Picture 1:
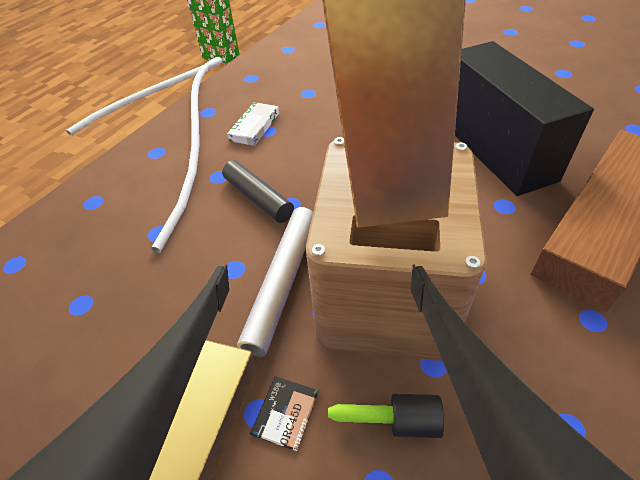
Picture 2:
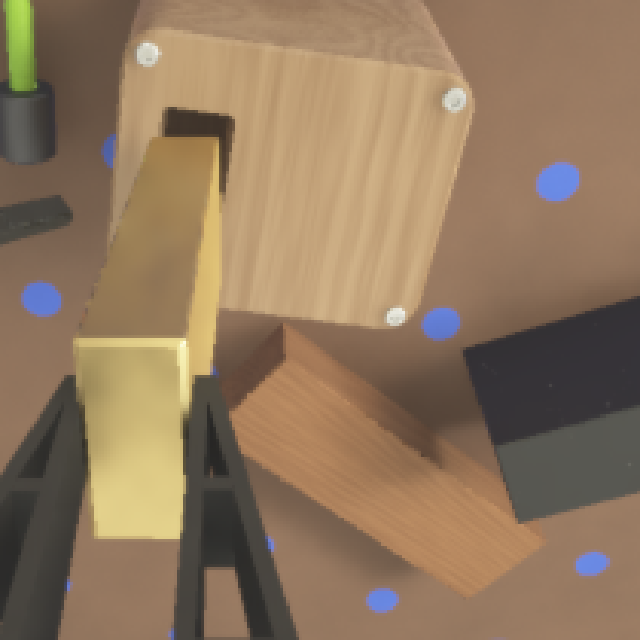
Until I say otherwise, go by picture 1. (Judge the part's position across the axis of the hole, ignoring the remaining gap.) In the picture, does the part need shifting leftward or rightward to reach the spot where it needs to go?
It needs shifting leftward.
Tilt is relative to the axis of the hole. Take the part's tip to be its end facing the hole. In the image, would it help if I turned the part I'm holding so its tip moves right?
No
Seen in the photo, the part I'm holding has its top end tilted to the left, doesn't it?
Yes
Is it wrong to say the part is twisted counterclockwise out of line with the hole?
No
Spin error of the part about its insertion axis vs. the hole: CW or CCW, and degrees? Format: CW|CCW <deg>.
CCW 9.0
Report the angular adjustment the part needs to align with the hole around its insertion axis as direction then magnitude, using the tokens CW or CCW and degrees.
CW 9.0
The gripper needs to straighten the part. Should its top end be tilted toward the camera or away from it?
away
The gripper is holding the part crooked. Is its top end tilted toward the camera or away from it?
toward
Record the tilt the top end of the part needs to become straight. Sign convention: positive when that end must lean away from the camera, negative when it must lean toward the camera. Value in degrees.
2.5°
